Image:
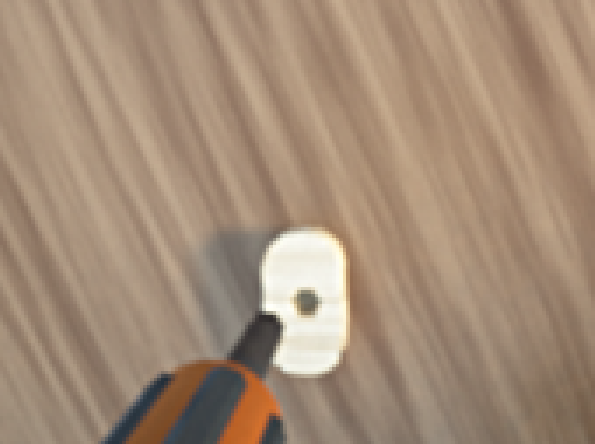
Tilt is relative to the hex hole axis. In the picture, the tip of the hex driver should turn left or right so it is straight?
right

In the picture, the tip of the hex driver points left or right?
left

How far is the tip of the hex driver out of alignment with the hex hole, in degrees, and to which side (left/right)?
3 degrees, left

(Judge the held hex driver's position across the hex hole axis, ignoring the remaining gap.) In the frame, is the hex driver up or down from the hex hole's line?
It's up from the line in the frame.

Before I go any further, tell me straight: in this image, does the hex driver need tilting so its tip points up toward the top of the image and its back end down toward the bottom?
Yes

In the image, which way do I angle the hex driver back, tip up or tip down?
Tip up
